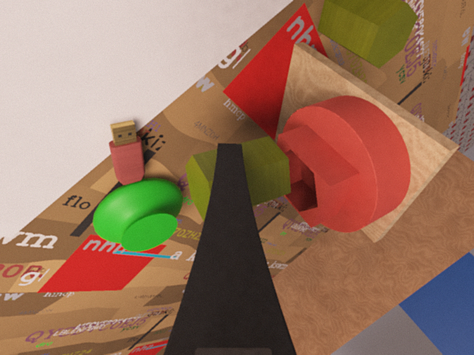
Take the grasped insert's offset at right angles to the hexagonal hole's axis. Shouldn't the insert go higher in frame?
No
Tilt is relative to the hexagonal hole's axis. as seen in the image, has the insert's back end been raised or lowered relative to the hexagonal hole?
it's been raised.
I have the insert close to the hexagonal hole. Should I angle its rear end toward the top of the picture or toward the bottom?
Bottom
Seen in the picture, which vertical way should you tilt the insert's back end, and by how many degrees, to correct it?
Down, 4°
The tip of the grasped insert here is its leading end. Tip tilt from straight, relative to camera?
3° away from the camera.
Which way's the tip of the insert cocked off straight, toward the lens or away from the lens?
Away
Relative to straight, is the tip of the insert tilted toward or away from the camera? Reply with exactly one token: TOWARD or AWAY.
AWAY
